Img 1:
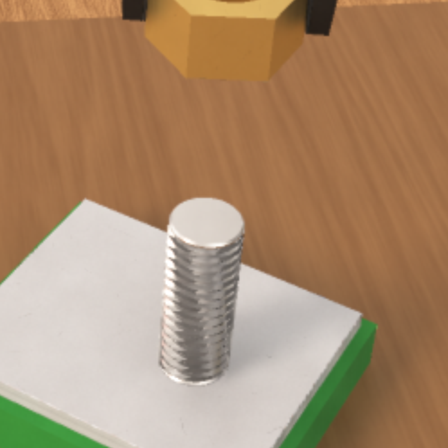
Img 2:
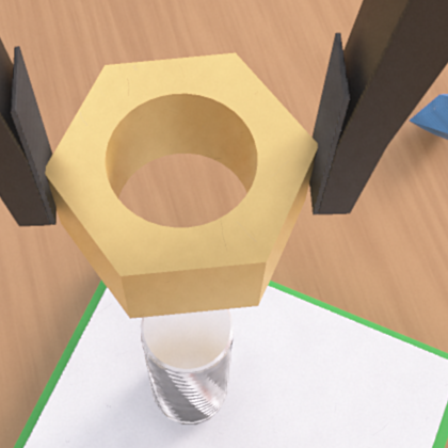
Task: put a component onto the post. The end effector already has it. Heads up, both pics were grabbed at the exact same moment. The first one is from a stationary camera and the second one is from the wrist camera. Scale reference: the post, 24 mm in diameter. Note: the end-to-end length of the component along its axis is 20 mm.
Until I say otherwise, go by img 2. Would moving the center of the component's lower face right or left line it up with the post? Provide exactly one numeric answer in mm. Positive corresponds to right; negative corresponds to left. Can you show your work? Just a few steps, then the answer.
Leading end at [183, 212], post at [186, 326]
Gap along the axis ≈ 65.8 mm
Pushed straight on, it lands at [187, 326]
Its miss has a component of 0.8 px right
Scale that way ≈ 4.04 px/mm
Offset = 0.8 / 4.04 = 0.2 mm
Answer: -0.2
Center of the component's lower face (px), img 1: [223, 40]
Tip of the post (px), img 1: [207, 220]
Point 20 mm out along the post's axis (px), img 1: [212, 169]
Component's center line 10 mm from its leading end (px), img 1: [226, 10]
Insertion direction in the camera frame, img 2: [0.03, 0.42, 0.91]
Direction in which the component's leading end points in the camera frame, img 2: [0.03, 0.42, 0.91]
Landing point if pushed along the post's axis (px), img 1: [206, 220]
